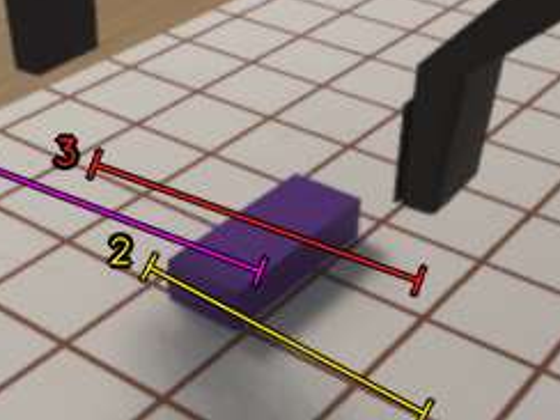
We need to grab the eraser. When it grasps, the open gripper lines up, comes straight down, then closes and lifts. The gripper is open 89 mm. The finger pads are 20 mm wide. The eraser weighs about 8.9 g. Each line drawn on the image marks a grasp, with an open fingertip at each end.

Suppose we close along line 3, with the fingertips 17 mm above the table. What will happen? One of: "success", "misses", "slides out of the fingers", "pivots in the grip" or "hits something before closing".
misses
